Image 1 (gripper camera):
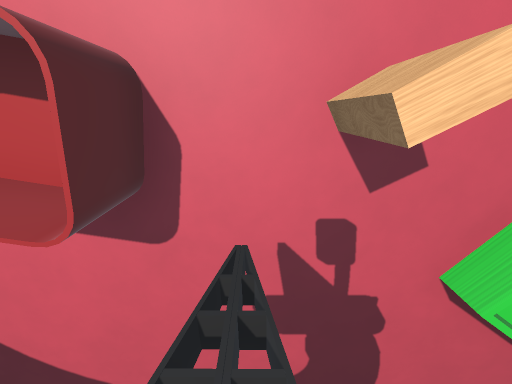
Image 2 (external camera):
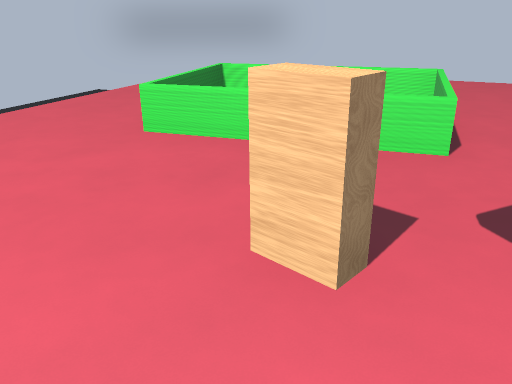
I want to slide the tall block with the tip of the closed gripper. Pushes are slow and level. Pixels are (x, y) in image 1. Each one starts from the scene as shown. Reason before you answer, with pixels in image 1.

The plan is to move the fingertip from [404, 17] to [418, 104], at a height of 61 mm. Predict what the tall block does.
Center of mass: [396, 96]
The push is 61 mm up, and the edge of the base is 13 mm past the center of mass.
Tipping takes table friction over about 0.2, and most tables have more.
Answer: It starts to tip over.

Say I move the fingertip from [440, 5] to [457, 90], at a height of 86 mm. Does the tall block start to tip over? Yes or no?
Center of mass: [396, 96]
The push is 86 mm up, and the edge of the base is 13 mm past the center of mass.
Tipping takes table friction over about 0.2, and most tables have more.
Answer: Yes
